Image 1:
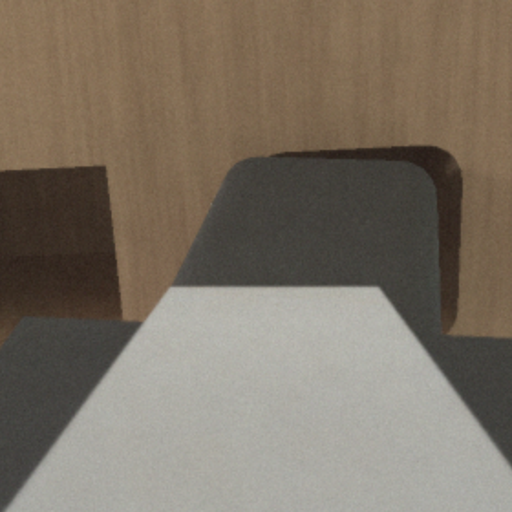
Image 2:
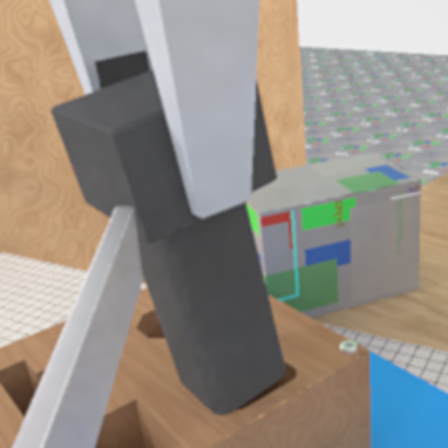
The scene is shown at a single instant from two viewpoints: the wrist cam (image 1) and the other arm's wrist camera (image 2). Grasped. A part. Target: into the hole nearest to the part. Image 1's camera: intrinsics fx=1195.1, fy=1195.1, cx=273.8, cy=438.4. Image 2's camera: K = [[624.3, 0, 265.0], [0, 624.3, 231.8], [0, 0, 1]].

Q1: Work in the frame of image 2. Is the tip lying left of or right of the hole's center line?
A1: left

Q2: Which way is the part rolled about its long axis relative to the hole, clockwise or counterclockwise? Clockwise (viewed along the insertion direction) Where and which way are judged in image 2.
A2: clockwise

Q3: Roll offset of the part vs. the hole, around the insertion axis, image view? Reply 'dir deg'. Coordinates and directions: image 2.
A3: cw 2

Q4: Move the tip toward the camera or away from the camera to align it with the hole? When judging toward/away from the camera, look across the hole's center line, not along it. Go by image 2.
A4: away

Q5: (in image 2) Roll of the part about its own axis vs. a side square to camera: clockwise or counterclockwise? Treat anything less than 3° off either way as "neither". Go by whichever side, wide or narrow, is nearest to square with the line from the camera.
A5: counterclockwise

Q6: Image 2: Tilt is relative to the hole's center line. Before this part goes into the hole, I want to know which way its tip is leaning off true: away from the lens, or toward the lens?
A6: Away from the lens

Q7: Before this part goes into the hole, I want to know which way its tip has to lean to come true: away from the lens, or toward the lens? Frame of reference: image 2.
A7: Toward the lens
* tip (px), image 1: [326, 262]
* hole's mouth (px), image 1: [355, 253]
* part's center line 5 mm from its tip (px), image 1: [324, 274]
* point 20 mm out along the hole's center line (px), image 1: [369, 305]
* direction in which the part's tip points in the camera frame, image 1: [0.11, -0.48, 0.87]
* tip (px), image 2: [232, 373]
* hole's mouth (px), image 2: [242, 373]
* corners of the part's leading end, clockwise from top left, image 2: [174, 377], [242, 334], [292, 370], [220, 420]
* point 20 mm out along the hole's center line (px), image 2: [236, 326]
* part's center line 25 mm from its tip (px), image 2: [215, 318]
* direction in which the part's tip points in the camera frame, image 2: [0.20, 0.86, 0.48]
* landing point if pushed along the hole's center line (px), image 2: [232, 379]
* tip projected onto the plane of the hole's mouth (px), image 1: [325, 256]

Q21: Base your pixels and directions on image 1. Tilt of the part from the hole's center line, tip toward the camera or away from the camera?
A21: away

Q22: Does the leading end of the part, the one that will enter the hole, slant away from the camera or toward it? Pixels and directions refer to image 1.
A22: away
